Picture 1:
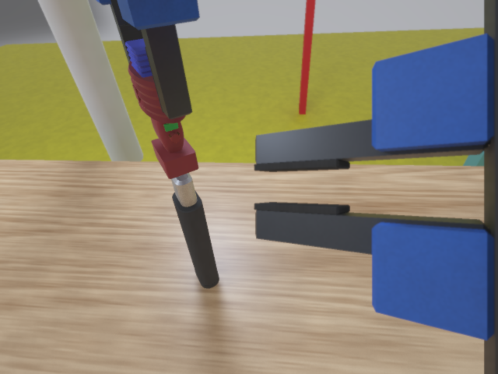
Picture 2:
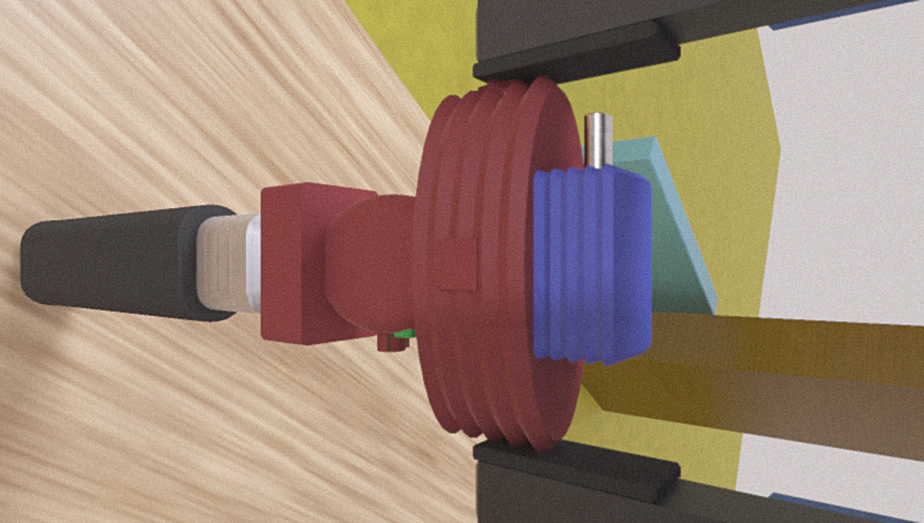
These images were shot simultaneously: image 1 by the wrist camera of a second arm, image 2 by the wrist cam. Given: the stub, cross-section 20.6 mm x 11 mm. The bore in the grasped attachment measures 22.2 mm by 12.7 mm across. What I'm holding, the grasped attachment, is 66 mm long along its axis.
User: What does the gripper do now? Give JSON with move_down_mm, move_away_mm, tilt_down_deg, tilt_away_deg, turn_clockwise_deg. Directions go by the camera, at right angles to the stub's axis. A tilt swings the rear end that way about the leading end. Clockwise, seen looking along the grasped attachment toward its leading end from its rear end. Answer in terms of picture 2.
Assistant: {"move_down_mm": 0.0, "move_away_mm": 0.0, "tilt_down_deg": 0, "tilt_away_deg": 0, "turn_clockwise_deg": 0}
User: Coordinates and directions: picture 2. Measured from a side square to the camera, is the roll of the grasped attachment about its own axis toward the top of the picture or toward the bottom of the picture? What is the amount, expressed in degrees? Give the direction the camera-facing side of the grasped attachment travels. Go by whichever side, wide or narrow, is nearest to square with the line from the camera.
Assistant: 0°
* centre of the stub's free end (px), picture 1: [179, 172]
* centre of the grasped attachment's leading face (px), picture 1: [176, 162]
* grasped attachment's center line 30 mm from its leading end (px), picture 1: [164, 117]
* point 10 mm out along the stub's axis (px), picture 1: [176, 159]
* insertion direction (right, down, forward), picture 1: [0.05, 0.76, 0.65]
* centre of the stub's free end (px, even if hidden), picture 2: [276, 263]
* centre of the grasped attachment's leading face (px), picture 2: [301, 263]
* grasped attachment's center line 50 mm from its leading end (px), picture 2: [524, 264]
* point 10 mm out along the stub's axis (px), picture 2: [308, 263]
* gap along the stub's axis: 7.8 mm
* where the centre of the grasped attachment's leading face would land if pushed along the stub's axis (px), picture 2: [276, 263]
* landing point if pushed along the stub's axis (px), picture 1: [179, 172]
